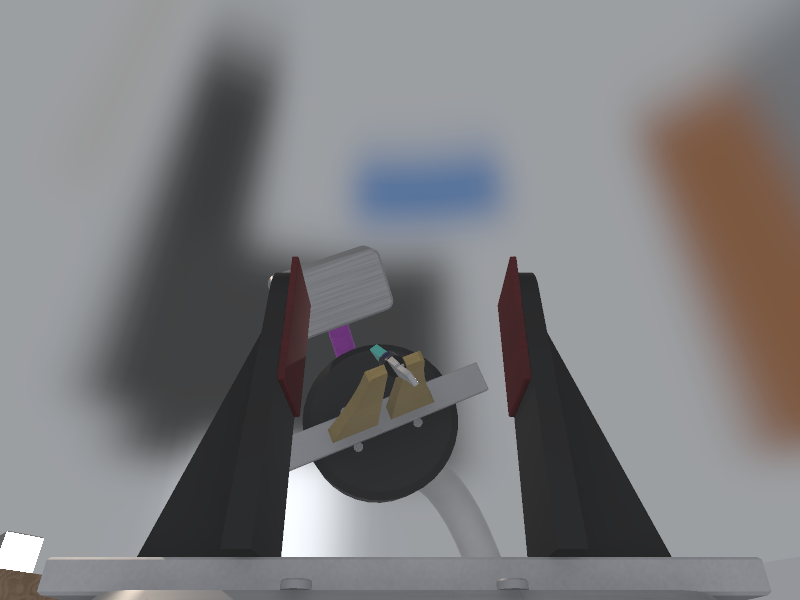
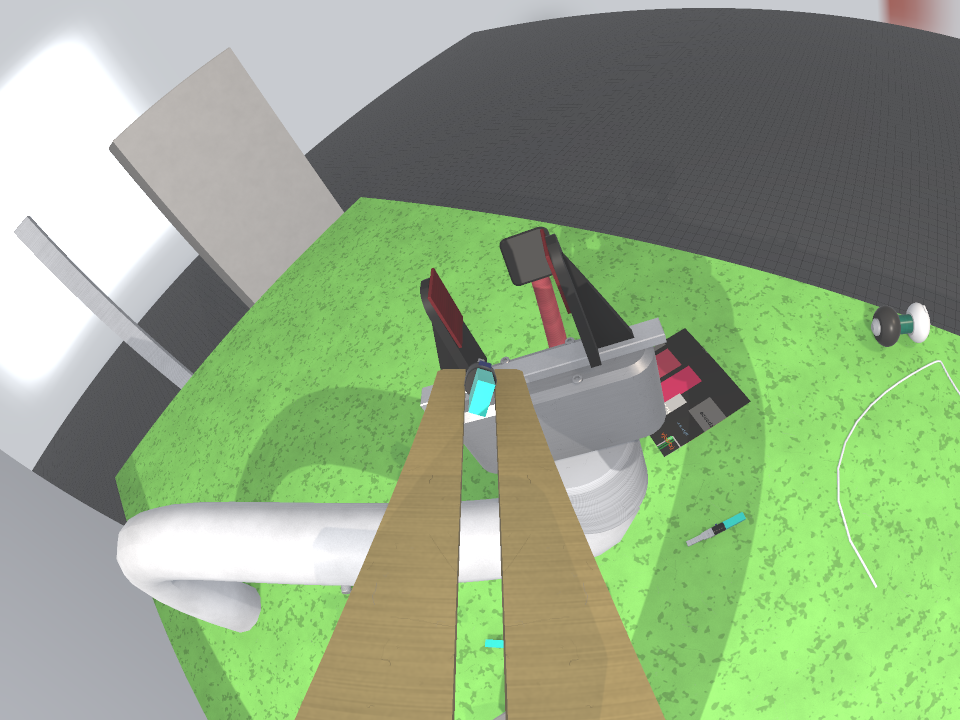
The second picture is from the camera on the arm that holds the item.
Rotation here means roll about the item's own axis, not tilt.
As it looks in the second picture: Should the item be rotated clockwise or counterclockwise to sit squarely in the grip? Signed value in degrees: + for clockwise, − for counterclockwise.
-17
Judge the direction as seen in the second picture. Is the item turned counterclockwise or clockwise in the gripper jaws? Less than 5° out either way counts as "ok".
clockwise
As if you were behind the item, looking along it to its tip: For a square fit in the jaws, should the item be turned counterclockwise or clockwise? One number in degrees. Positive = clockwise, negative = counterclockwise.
-17
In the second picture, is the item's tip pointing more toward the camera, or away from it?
away
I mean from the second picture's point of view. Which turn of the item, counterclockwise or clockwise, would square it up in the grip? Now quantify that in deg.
17° counterclockwise
